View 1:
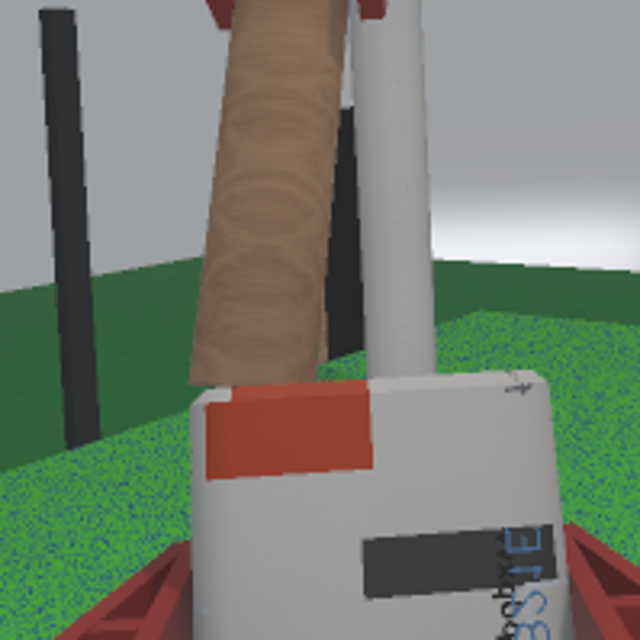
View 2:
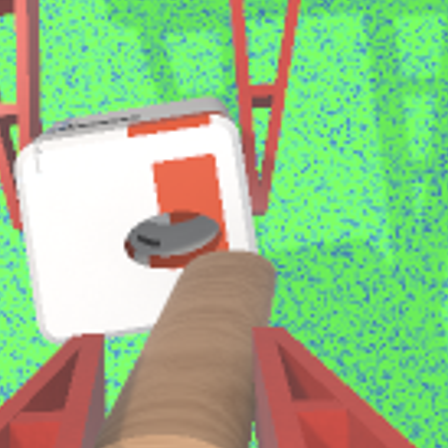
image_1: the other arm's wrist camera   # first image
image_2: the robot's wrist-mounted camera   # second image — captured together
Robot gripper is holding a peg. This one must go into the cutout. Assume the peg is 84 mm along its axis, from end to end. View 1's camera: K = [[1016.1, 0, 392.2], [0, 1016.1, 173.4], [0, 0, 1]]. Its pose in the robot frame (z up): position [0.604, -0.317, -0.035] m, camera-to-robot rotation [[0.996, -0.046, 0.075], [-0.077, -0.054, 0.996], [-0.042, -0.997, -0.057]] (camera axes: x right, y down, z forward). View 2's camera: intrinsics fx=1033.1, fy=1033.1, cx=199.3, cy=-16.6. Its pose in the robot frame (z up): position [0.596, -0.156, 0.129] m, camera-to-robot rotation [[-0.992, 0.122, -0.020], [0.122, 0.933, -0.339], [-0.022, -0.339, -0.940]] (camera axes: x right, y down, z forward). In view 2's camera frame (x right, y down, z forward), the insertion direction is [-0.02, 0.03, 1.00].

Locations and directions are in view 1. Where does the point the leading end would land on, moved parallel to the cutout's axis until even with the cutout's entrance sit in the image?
[252, 398]

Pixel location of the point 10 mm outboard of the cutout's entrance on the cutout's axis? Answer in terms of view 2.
[172, 251]

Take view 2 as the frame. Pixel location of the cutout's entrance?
[173, 239]

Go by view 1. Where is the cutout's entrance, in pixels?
[317, 391]

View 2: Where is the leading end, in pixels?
[228, 277]

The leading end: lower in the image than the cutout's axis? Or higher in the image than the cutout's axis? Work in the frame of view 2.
lower

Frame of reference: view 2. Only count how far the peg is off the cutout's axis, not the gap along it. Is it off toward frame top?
No

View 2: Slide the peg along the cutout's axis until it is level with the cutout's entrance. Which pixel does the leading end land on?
[228, 275]

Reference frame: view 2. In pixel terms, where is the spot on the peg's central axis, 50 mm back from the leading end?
[197, 370]

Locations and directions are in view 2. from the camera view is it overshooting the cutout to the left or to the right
to the right

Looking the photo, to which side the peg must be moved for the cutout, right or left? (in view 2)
Left

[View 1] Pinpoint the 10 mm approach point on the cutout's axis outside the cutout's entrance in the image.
[314, 318]

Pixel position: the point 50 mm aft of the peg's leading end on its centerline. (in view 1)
[285, 66]

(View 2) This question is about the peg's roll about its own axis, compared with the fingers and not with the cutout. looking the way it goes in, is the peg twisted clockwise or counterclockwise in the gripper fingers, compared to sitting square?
counterclockwise

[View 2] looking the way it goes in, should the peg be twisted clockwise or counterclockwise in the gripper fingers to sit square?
clockwise

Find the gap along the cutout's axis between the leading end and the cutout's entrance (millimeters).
1.4 mm

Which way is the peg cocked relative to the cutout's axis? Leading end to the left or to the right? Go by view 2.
right

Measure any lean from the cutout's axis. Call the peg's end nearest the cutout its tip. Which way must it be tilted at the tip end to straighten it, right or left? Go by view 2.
left

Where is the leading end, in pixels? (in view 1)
[252, 388]
